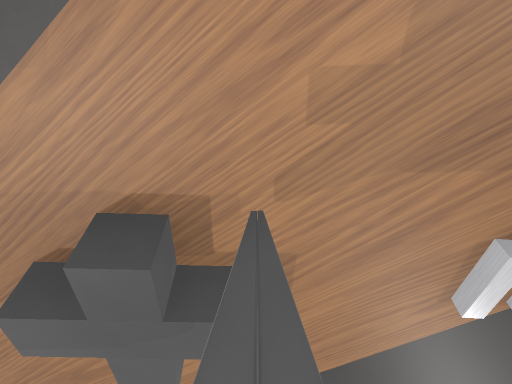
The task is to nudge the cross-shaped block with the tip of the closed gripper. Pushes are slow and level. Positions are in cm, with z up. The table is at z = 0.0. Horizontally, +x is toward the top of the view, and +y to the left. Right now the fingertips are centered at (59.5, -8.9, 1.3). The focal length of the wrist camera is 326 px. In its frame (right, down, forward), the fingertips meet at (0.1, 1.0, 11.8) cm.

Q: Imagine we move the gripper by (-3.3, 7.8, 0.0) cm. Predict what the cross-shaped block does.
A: It slides, and turns counterclockwise by about 45° (seen from above).
